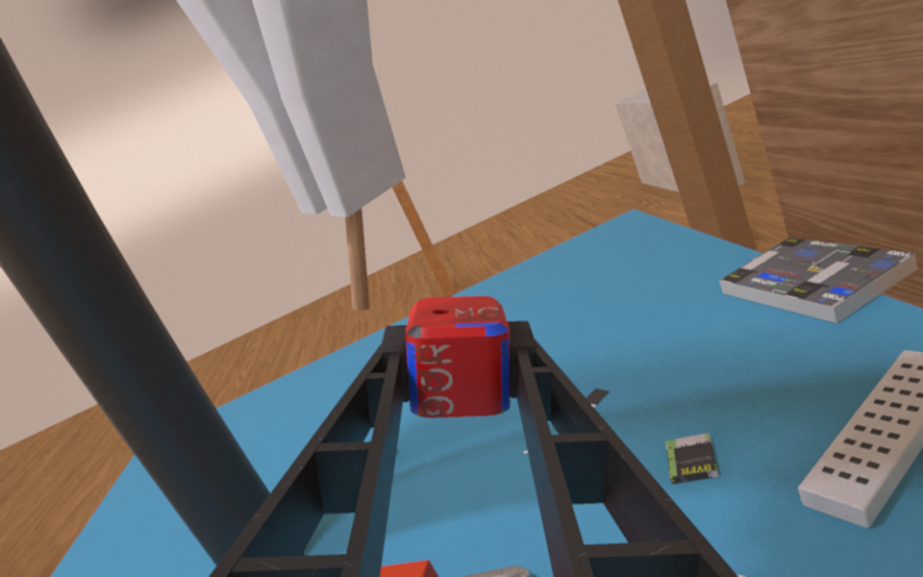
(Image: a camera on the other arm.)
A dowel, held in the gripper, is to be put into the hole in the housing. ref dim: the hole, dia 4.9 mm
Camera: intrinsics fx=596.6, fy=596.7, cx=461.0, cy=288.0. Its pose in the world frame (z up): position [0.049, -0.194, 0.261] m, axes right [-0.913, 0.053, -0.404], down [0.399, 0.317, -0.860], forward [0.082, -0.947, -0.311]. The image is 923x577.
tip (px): [361, 308]
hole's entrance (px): [440, 311]
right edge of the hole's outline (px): [449, 311]
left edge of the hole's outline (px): [432, 312]
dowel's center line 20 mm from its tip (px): [354, 231]
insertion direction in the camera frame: [0.03, 0.97, 0.24]
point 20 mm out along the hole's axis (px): [437, 241]
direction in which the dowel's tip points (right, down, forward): [0.05, 0.98, 0.19]
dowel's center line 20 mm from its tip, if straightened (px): [355, 231]
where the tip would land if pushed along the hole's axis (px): [362, 327]

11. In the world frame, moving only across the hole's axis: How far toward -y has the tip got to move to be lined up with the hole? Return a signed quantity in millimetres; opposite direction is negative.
+12

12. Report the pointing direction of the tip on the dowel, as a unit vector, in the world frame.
[0.36, 0.13, -0.92]

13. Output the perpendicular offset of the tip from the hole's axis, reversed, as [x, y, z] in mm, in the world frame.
[-18.6, -11.6, -8.7]

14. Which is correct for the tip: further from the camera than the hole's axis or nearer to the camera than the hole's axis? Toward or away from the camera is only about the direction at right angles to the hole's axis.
nearer

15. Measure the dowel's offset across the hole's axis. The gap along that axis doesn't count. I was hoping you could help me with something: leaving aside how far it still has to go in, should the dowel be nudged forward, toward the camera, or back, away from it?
back

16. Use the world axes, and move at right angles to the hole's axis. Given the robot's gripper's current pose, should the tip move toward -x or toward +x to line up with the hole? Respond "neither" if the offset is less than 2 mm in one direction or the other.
-x

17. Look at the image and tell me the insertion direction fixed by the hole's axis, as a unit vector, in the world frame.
[0.38, 0.08, -0.92]

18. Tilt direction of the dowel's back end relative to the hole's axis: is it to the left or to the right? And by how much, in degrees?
left, 1 deg
